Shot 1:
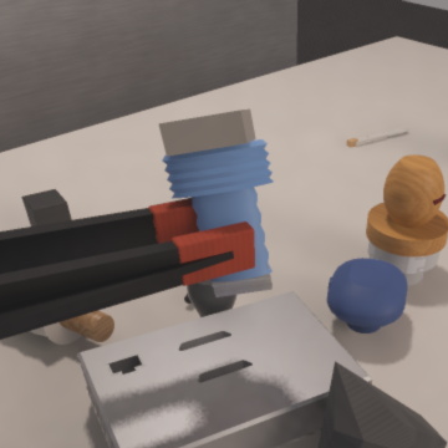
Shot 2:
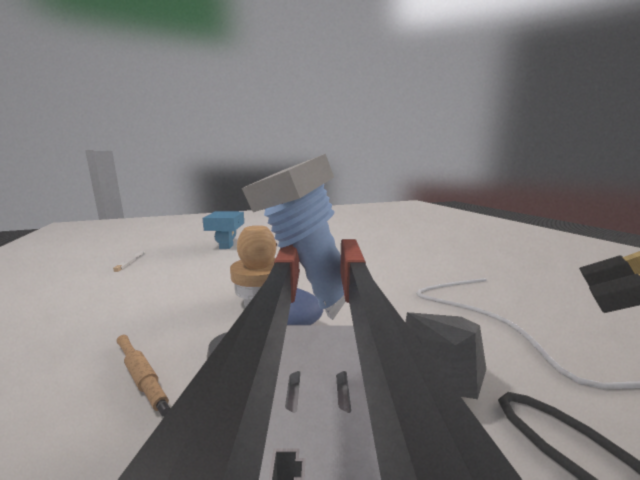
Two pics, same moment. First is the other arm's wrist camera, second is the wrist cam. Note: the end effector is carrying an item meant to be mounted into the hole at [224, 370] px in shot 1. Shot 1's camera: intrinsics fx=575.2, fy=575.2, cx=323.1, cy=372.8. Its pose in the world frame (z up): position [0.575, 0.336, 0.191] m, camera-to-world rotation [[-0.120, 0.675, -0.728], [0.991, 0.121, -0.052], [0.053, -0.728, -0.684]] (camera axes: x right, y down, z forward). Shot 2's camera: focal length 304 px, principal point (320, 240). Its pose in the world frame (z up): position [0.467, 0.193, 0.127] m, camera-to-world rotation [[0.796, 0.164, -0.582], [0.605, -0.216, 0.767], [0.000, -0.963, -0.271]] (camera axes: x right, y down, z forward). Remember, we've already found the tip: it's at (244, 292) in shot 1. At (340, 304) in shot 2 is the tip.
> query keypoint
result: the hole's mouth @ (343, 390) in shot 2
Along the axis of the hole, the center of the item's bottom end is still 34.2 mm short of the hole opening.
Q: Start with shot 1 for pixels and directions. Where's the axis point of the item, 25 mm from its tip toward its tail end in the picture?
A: (230, 224)
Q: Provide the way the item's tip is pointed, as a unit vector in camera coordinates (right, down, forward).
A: [0.15, 0.89, 0.42]
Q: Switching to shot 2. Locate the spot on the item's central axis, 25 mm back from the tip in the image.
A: (319, 253)
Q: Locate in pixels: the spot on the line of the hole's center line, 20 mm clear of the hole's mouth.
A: (344, 349)
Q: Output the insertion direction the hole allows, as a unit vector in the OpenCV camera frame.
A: [0.00, 0.96, 0.27]
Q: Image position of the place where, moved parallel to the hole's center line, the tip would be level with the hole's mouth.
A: (339, 372)
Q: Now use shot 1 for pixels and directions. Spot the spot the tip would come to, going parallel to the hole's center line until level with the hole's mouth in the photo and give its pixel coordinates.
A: (248, 360)
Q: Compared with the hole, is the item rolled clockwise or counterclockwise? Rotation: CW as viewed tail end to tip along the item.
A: clockwise
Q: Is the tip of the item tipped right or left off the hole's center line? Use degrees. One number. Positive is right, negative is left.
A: 9
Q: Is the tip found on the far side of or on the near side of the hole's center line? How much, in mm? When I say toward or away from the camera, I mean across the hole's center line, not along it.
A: far side, 4.9 mm
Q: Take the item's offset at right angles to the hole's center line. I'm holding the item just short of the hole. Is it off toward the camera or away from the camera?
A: It's off away from the camera.
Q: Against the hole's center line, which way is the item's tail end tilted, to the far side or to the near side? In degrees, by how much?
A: far side, 20°
